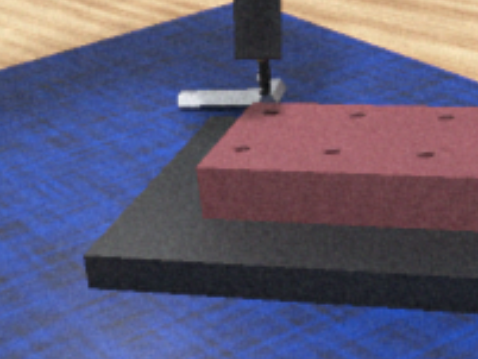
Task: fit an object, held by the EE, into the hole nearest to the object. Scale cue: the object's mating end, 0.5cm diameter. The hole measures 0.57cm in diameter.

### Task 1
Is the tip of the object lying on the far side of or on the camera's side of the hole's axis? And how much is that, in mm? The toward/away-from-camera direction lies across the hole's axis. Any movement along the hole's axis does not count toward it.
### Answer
Hard to tell from this view: probably between 3.0 mm to the camera's side and 7.0 mm to the far side. A closer look or another angle would help.
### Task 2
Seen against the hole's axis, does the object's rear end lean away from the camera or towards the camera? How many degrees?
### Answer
Unclear from this view: somewhere between 23° towards and 21° away. A closer look or another angle would help.
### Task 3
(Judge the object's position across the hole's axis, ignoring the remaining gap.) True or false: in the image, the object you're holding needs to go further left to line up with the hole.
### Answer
False
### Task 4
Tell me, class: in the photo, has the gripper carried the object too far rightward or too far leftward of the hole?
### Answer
It has carried it too far leftward.
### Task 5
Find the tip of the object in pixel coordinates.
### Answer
(265, 93)
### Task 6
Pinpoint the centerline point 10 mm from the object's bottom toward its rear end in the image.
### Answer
(264, 68)
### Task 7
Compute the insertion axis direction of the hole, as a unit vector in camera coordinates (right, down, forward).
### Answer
[0.10, 0.94, 0.33]
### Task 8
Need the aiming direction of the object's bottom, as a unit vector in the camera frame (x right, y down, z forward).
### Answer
[0.03, 0.94, 0.34]
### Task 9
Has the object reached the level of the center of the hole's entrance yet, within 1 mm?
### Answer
no
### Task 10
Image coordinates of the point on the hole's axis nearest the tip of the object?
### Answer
(269, 93)
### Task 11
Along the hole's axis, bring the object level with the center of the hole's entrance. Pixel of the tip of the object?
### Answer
(267, 112)
